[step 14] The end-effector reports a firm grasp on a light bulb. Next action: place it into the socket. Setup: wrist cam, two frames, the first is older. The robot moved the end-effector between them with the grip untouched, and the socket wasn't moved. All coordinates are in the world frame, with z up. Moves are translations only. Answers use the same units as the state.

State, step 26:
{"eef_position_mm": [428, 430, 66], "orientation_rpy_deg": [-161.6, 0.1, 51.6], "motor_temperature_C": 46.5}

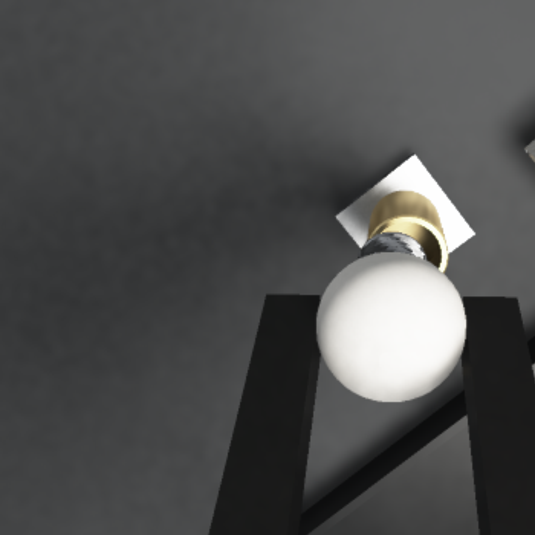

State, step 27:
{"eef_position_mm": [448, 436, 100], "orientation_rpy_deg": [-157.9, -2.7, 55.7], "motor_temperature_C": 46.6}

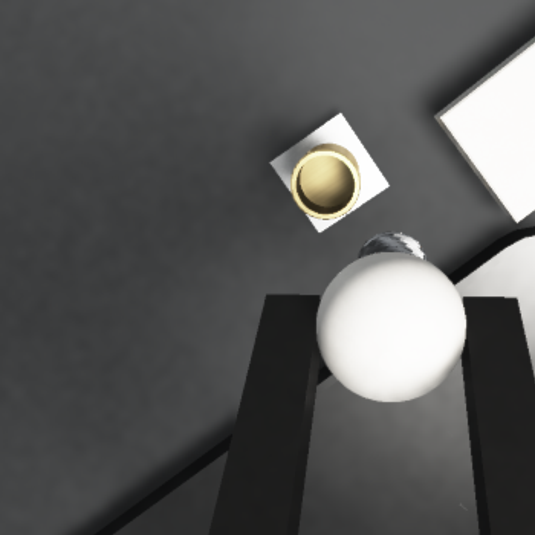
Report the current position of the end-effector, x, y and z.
[448, 436, 100]
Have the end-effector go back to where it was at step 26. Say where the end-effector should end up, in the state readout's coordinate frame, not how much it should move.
[428, 430, 66]
